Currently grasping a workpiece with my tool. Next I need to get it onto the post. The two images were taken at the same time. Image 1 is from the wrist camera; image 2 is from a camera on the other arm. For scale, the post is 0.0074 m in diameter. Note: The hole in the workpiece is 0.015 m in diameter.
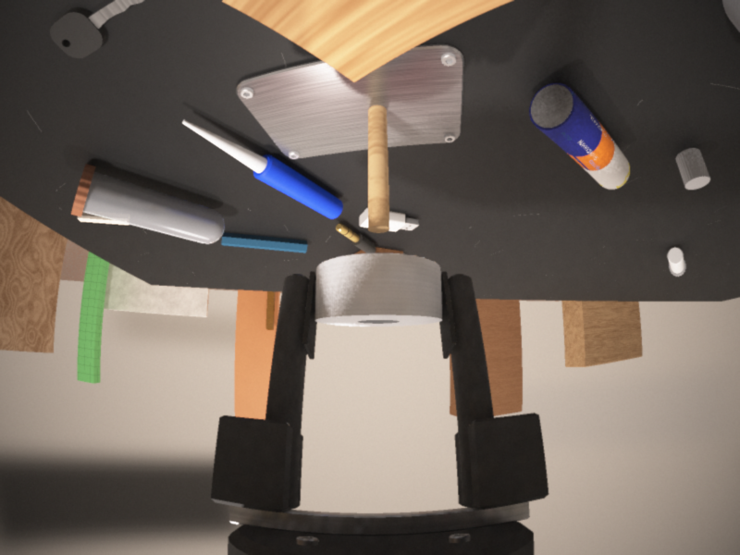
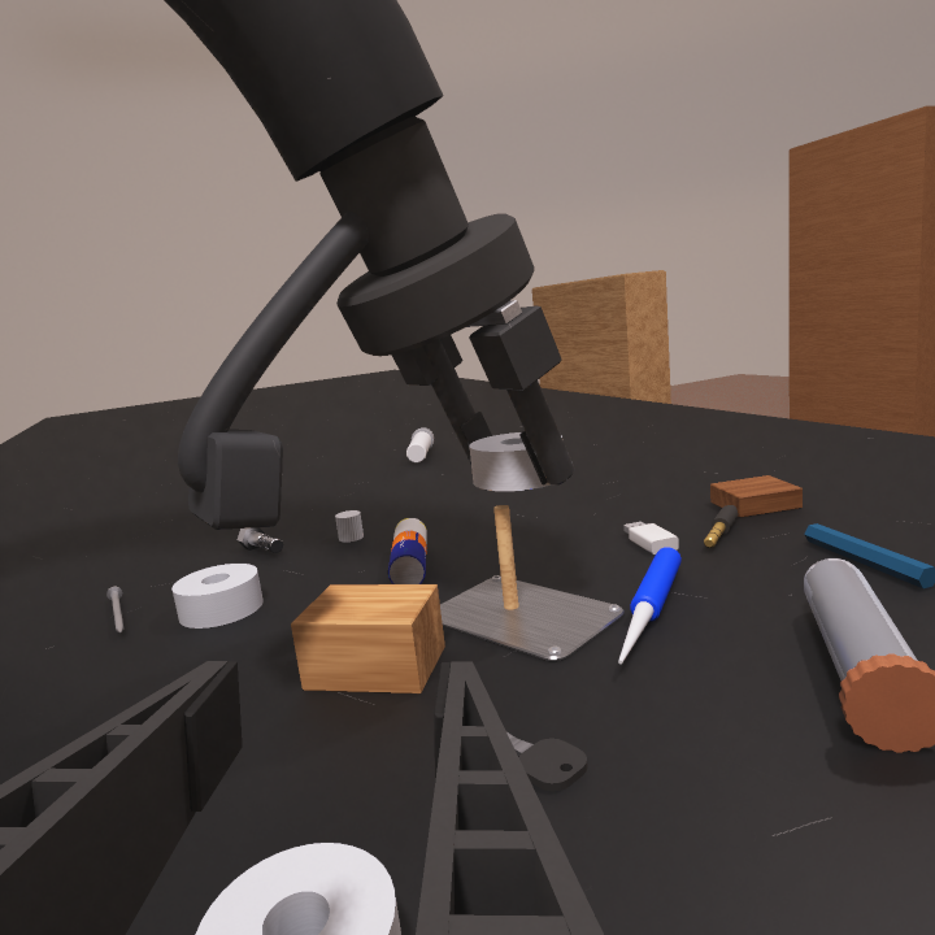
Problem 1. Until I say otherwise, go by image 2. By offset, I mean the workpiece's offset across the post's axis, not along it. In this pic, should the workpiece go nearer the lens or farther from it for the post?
Nearer
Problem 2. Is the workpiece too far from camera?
Yes
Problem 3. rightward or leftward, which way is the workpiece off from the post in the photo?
rightward
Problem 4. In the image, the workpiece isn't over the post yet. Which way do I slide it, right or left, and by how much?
Left, 9.8 mm
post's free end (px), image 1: (378, 229)
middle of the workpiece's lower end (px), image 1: (378, 270)
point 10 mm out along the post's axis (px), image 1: (379, 257)
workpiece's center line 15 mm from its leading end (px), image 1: (378, 311)
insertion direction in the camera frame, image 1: [0.00, -0.98, 0.22]
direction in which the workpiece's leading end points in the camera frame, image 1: [0.00, -0.98, 0.22]
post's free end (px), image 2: (501, 507)
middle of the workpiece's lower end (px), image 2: (519, 478)
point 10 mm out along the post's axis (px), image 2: (499, 487)
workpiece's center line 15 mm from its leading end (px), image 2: (516, 448)
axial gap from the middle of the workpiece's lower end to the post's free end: 11.2 mm
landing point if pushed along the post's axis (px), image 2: (521, 500)
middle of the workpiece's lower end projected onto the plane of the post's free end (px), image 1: (378, 240)
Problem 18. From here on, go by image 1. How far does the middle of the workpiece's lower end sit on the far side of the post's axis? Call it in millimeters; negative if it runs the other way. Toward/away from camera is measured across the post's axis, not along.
12.5
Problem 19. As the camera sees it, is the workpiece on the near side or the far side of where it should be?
the far side
